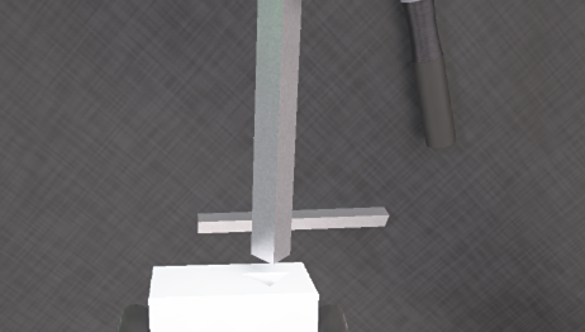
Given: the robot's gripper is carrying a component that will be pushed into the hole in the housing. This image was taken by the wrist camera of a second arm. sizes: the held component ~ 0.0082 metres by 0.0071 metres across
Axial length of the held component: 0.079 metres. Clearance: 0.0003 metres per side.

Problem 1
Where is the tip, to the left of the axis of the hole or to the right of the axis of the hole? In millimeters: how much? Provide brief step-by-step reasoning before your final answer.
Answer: Tip at x=271, y=257, hole at x=266, y=277
Gap along the axis ≈ 3.7 mm
Pushed straight in, it lands at x=271, y=274
Its miss has a component of 4.5 px to the right
Scale that way ≈ 4.84 px/mm
Offset = 4.5 / 4.84 = 0.9 mm
Final answer: right, 0.9 mm

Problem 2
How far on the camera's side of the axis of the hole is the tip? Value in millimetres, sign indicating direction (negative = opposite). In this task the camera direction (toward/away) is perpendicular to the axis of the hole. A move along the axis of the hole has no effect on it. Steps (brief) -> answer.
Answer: Tip at x=271, y=257, hole at x=266, y=277
Gap along the axis ≈ 3.7 mm
Pushed straight in, it lands at x=271, y=274
Its miss has a component of 2.7 px further from the camera
Scale that way ≈ 1.55 px/mm
Offset = 2.7 / 1.55 = 1.7 mm
Final answer: -1.7

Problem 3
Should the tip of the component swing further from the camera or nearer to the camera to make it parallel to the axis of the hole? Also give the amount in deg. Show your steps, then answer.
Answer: If it were straight, the component would be seen about 73° from end-on
It's seen about 73° from end-on
Its tail end leans 73 - 73 = 0°
Final answer: 0°

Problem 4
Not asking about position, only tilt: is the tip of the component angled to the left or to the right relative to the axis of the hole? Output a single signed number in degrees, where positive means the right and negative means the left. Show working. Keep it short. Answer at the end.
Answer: Tip at x=271, y=257
30 mm back along its center line: x=276, y=107
If it were straight, that would be at x=272, y=108
The difference has a component of 4.4 px to the right
At about 5.22 px/mm, that's 4.4 / 5.22 = 0.8 mm
Its tail end leans asin(0.8 / 30) = 2° that way, so its tip points to the left
Final answer: -2

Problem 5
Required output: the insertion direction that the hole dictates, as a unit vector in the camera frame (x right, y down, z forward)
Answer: [0.01, 0.94, 0.34]

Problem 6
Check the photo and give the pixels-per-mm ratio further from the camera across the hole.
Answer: 1.6

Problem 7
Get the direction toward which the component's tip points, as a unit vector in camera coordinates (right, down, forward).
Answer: [-0.02, 0.94, 0.34]
